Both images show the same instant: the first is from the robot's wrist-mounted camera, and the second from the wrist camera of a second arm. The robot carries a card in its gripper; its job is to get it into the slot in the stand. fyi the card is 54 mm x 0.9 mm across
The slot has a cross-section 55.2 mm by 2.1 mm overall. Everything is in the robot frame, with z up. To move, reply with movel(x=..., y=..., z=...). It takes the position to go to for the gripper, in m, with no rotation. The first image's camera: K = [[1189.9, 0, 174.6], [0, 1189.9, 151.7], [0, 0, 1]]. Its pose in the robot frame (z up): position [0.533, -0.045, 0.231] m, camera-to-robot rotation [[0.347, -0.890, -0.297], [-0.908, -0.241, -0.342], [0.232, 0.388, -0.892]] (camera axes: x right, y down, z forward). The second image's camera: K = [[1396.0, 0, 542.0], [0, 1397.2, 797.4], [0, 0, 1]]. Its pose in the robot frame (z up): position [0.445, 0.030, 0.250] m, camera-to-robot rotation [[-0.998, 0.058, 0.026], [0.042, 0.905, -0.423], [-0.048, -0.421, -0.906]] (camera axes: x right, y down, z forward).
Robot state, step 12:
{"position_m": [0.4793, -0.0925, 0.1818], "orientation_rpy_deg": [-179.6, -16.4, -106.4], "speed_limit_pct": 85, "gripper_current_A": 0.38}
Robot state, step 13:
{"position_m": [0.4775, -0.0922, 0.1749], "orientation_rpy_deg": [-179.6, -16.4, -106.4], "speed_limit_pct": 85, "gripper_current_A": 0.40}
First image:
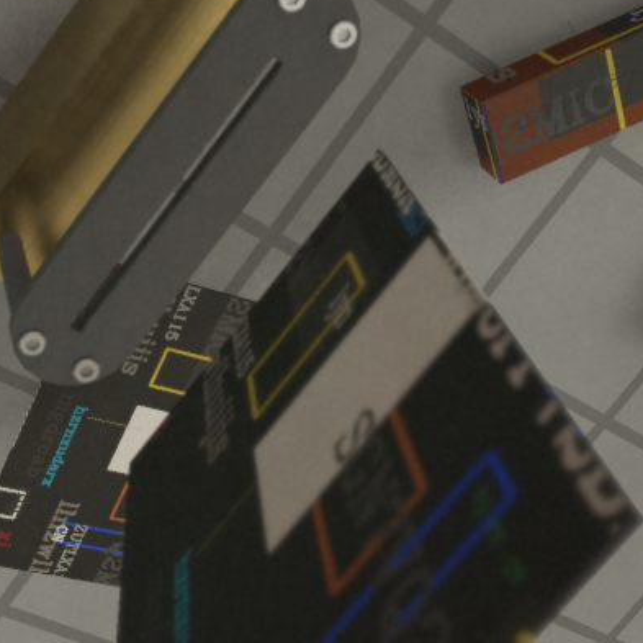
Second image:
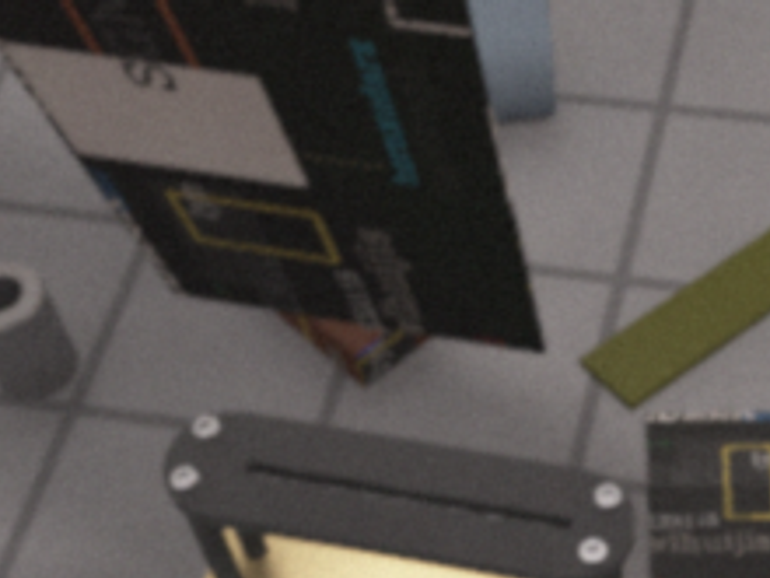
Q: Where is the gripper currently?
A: [0.4775, -0.0922, 0.1749]
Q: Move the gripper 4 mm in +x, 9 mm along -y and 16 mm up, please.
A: movel(x=0.4815, y=-0.1012, z=0.1909)
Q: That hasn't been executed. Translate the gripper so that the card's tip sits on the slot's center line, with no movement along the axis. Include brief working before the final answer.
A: Now at [0.4775, -0.0922, 0.1749]
Move by [-0.0017, 0.0010, 0.0000]
x: 0.4775 - 0.0017 = 0.4758
y: -0.0922 + 0.0010 = -0.0912
z: 0.1749 + 0.0000 = 0.1749
So: movel(x=0.4758, y=-0.0912, z=0.1749)
